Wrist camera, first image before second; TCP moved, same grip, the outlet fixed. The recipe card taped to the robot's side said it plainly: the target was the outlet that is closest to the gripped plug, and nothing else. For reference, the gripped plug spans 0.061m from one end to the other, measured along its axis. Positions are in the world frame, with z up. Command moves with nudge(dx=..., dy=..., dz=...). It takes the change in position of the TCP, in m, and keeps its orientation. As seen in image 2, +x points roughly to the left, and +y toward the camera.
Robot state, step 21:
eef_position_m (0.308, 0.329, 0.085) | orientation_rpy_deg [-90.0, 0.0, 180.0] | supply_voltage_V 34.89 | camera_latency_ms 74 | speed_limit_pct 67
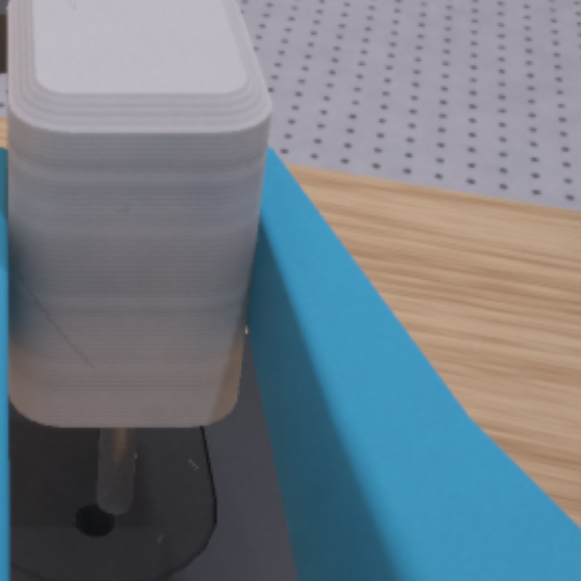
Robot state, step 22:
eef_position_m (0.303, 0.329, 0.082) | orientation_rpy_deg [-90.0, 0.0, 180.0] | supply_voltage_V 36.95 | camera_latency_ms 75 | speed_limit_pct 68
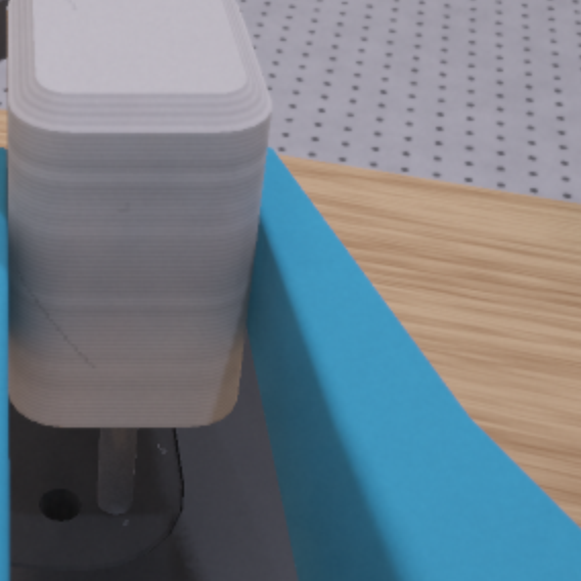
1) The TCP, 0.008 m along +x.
nudge(dx=0.008, dy=0.000, dz=0.000)
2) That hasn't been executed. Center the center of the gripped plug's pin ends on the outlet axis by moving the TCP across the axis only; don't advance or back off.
nudge(dx=0.007, dy=0.000, dz=0.000)
